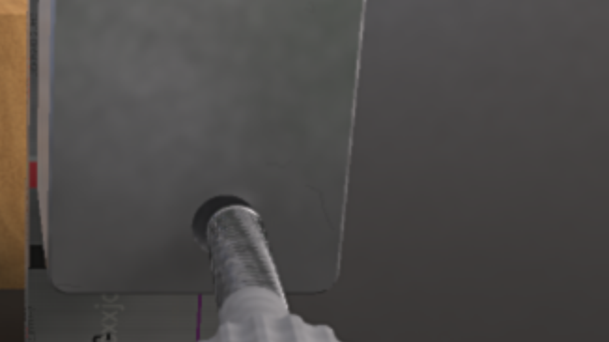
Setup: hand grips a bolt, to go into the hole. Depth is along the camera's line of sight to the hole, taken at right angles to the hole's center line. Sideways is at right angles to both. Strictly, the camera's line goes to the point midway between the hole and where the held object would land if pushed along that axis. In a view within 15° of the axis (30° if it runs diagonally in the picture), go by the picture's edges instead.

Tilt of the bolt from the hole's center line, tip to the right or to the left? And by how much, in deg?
7 degrees right

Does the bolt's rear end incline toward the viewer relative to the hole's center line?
yes

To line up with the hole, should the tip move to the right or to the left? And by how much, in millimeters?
0.9 mm left

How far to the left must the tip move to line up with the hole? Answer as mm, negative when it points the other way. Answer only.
+0.9
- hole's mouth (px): x=224, y=225
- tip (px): x=235, y=231
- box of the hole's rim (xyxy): [191, 195, 256, 255]
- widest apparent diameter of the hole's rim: 66 px
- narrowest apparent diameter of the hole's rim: 59 px
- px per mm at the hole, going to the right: 7.2
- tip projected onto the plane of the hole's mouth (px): x=231, y=225
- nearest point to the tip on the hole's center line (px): x=227, y=231
